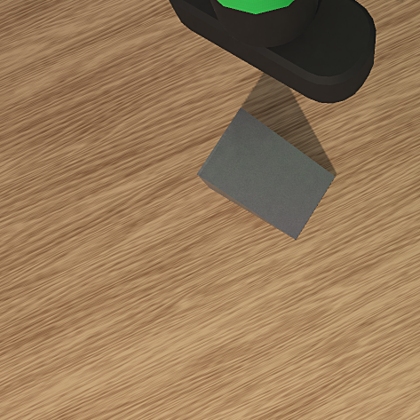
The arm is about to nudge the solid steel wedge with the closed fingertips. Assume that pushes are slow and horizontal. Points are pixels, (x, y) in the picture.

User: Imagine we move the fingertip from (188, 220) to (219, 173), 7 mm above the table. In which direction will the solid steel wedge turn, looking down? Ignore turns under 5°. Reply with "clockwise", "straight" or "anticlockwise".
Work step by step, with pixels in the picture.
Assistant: In the picture, it goes mostly up.
The center of mass is at (257, 170).
The push's line passes left of the center of mass.
Pushing up, left of the center of mass, turns it clockwise.
Answer: clockwise
